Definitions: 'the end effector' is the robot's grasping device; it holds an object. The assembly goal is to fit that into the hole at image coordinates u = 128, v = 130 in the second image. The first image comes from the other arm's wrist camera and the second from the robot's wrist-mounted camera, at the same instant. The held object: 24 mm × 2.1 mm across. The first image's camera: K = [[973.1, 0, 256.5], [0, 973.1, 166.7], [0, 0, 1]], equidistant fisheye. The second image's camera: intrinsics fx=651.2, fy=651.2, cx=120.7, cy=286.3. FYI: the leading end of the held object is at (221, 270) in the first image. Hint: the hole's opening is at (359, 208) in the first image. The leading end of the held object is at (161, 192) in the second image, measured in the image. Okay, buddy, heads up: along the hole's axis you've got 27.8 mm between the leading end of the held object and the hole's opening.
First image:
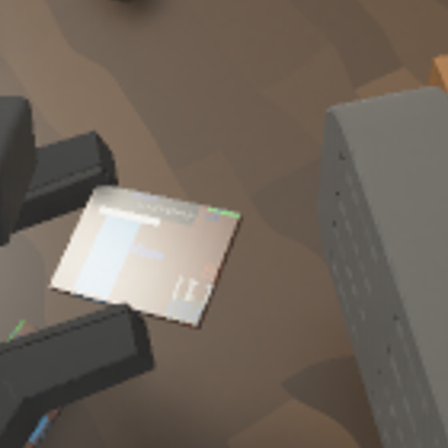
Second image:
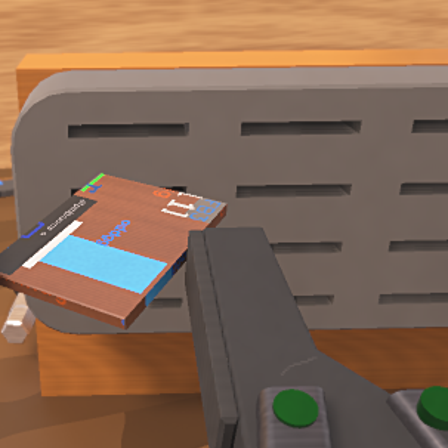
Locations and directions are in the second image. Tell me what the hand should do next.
Swing the object's tail end 32° right and 11° up in the image, pivoting on its leading end. Move the object 4.6 mm left and 3.7 mm up in the image. Then push it straight in.
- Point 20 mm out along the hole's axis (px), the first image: (256, 231)
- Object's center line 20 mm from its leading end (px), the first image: (127, 248)
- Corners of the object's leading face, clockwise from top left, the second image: (100, 172), (227, 202), (226, 214), (101, 183)
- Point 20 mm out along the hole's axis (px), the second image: (132, 158)
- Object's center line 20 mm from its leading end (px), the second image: (97, 253)
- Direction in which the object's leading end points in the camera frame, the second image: [0.52, -0.54, 0.66]
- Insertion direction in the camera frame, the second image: [-0.02, -0.46, 0.89]
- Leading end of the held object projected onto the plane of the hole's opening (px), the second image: (150, 148)
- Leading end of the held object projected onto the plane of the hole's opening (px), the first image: (364, 238)
